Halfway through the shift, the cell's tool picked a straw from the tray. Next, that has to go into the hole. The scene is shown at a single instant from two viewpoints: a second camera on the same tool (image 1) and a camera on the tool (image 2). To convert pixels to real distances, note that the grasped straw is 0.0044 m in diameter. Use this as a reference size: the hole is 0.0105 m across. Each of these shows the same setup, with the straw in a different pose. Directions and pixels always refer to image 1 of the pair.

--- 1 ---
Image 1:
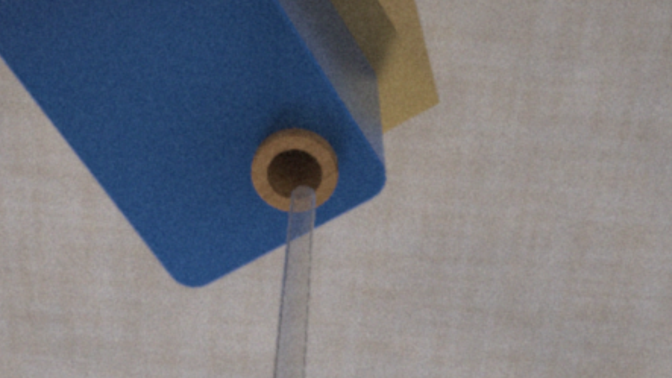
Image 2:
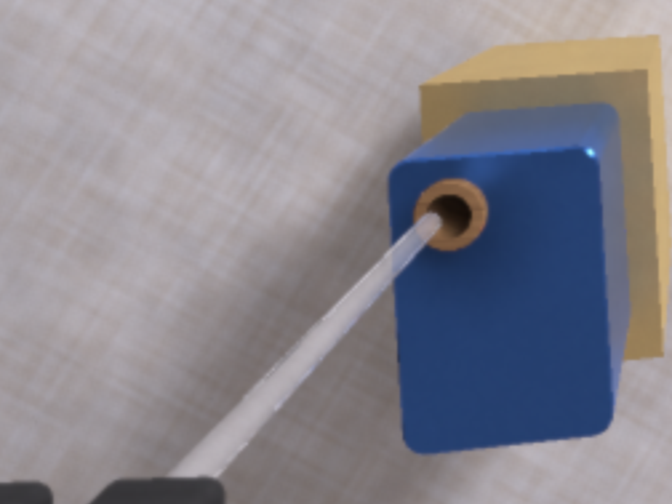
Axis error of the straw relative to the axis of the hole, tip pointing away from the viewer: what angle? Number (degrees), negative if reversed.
0
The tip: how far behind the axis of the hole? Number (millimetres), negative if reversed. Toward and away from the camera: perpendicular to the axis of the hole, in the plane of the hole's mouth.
+0.5
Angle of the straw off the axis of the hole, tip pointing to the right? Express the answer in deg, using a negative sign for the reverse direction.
0
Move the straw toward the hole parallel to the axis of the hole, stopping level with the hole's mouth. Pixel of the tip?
(304, 177)
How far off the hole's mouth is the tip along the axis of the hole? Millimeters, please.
7.8 mm

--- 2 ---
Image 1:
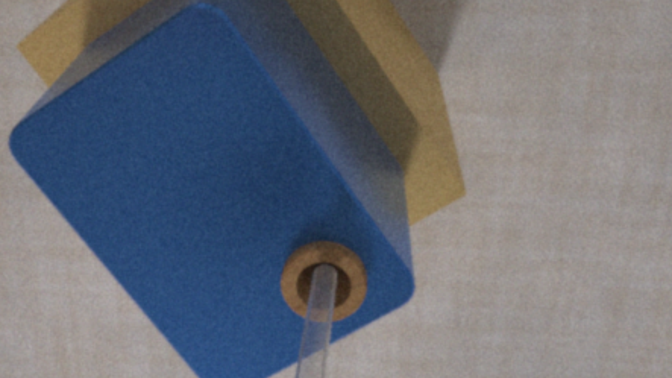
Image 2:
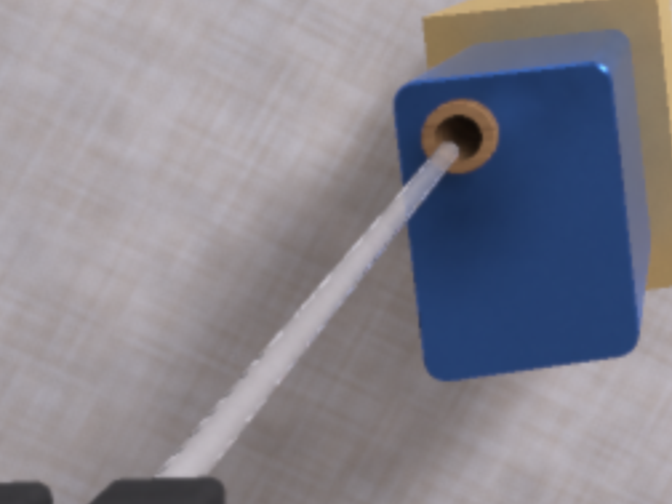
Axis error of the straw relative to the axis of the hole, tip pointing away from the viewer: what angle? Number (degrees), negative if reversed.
+7
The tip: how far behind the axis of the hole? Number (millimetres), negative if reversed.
-3.1
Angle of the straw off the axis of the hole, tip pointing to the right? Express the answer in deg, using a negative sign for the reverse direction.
+2
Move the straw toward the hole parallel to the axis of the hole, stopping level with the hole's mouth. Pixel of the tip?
(325, 272)
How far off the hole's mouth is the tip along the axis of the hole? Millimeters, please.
1.4 mm

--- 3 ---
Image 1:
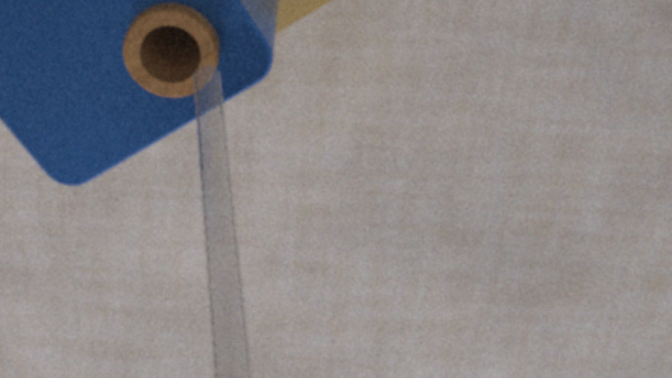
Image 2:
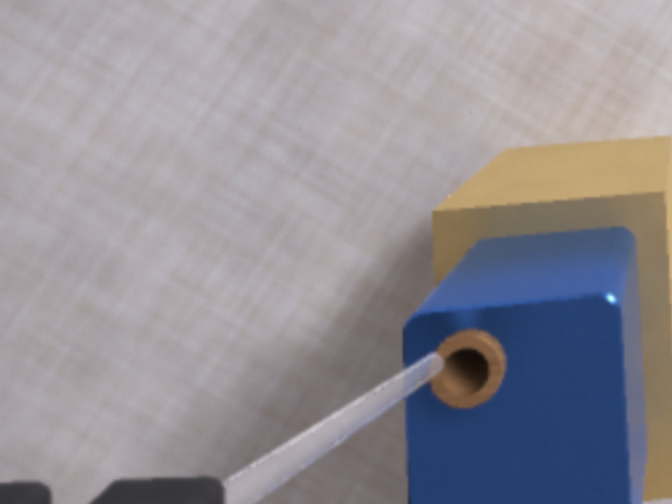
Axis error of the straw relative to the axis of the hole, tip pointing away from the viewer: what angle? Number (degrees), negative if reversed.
-8
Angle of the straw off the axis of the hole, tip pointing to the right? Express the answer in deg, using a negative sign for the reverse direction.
-11
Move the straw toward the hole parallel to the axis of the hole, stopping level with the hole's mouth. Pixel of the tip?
(210, 63)
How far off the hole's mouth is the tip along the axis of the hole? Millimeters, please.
5.8 mm

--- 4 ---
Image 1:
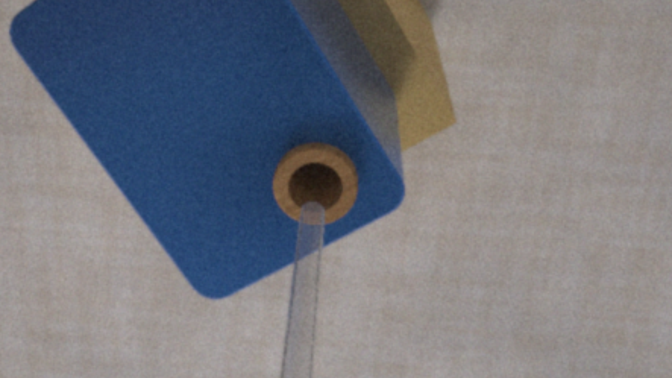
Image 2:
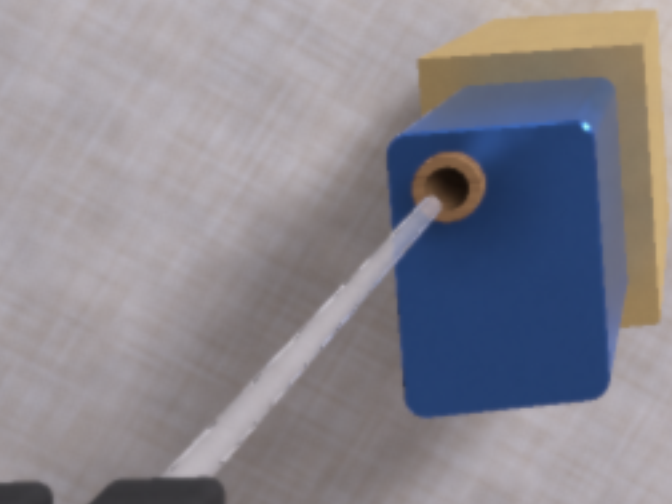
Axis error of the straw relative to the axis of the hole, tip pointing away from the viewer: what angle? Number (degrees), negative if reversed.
0
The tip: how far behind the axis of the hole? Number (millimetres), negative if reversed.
0.0
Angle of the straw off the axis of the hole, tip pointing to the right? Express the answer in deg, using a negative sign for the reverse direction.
0
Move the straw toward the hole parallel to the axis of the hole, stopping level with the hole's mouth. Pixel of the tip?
(315, 187)
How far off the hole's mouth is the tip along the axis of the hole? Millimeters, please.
10.8 mm
